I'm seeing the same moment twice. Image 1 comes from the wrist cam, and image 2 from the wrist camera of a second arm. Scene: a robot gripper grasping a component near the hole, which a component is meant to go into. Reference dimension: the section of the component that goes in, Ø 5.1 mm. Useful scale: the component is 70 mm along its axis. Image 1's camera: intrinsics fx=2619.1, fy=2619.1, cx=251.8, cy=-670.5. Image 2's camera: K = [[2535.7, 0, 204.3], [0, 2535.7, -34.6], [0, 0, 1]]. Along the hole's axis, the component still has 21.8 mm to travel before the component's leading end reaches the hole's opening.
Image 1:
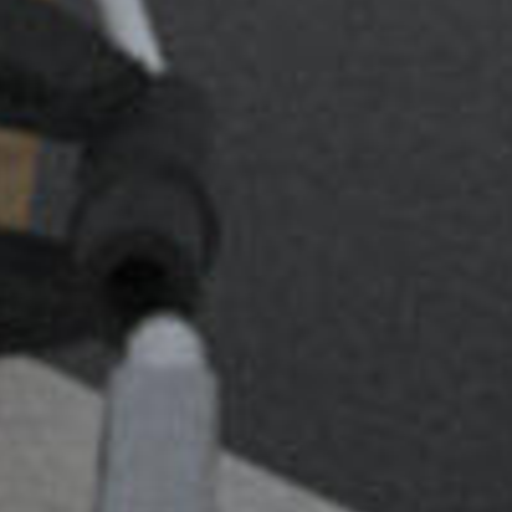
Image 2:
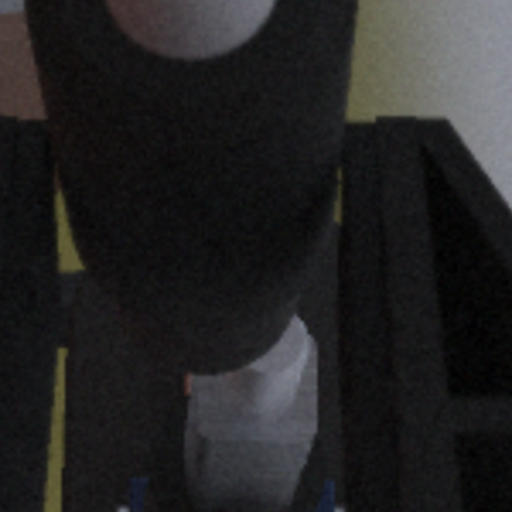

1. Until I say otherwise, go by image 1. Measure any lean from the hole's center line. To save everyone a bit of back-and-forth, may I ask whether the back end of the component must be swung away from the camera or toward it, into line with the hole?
Toward

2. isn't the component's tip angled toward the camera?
yes

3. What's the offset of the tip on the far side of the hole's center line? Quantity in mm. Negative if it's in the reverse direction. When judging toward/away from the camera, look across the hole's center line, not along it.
-4

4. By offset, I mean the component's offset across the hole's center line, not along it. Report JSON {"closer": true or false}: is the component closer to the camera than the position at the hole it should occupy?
{"closer": true}

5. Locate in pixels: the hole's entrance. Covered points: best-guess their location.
(137, 291)

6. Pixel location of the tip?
(165, 348)

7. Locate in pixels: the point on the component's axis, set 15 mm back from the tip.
(159, 447)

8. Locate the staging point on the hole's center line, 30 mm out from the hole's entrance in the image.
(121, 447)

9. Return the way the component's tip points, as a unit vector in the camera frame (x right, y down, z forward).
[-0.01, -0.05, 1.00]

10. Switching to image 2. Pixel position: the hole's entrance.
(205, 283)

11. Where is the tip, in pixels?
(269, 339)

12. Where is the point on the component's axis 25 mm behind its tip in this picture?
(246, 430)

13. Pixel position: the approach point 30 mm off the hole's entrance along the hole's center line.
(211, 413)

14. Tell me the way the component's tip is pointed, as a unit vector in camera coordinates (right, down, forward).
[0.04, -0.40, -0.92]

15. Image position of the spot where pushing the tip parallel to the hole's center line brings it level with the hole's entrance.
(273, 235)

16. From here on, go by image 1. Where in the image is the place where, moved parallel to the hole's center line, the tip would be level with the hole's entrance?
(172, 245)

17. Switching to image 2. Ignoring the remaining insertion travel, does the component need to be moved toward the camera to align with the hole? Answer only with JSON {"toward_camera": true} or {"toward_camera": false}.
{"toward_camera": true}
